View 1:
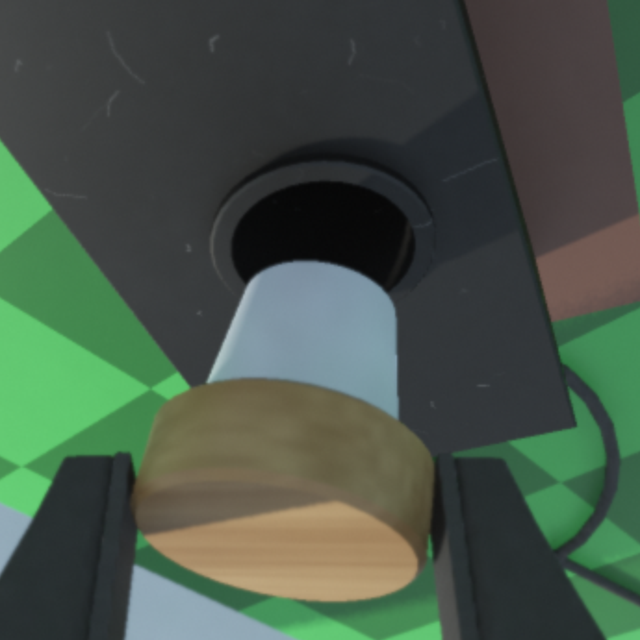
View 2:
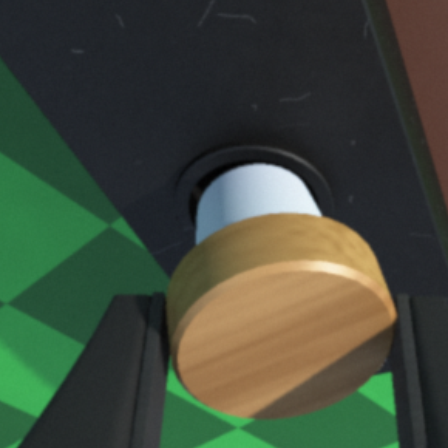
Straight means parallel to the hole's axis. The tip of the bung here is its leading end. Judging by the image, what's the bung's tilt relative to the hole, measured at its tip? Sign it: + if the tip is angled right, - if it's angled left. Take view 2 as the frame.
-9°
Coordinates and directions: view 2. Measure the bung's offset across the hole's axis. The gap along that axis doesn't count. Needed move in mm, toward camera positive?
-5.5 mm
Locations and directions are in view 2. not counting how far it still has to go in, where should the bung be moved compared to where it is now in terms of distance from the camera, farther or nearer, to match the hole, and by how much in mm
farther, 5.5 mm
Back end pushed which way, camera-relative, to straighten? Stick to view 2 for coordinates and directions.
Away from the camera.
